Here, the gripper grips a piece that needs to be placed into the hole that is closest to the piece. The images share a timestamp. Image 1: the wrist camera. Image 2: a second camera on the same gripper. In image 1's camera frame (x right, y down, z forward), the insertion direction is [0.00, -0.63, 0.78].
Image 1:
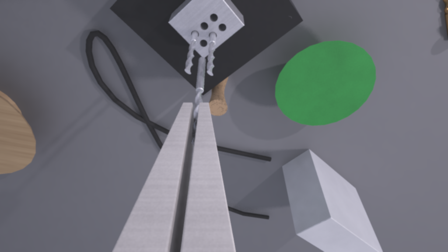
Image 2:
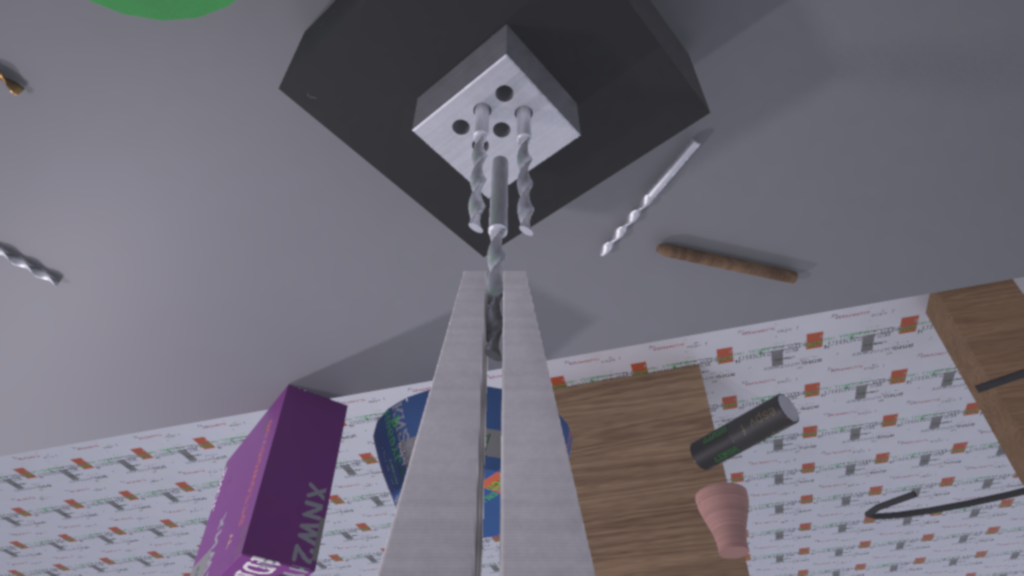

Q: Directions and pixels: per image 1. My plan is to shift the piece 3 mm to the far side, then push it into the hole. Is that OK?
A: No. Tilt the piece's tail end 6° to the near side, pivoting on its leading end. Then make that move, and slide it straight in.

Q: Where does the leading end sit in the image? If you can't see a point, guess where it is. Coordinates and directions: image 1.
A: (202, 59)

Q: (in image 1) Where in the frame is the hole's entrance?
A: (203, 43)

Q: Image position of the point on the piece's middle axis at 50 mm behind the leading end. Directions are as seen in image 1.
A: (197, 117)

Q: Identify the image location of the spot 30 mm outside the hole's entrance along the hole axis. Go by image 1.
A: (200, 64)

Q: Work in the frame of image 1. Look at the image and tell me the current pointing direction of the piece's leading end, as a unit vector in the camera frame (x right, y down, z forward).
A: [0.00, -0.70, 0.71]

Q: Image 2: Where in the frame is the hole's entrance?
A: (504, 93)

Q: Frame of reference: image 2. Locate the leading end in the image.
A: (500, 162)

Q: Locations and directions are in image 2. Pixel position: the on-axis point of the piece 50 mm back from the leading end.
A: (495, 292)

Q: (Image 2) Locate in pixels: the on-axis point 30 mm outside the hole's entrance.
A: (503, 157)

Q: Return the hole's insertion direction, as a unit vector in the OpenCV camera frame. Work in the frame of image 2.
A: [0.00, -0.72, 0.69]

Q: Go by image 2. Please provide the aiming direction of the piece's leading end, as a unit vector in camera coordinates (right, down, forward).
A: [0.00, -0.65, 0.76]

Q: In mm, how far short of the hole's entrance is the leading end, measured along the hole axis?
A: 29 mm

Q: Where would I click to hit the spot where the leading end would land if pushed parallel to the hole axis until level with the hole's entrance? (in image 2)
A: (501, 101)

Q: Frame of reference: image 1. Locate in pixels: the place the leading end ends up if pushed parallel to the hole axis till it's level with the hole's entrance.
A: (204, 39)

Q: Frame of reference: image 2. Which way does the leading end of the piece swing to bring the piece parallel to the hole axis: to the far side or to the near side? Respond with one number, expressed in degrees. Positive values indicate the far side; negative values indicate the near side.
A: -6

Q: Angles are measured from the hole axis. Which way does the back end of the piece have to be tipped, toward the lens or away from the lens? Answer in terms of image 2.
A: Away from the lens
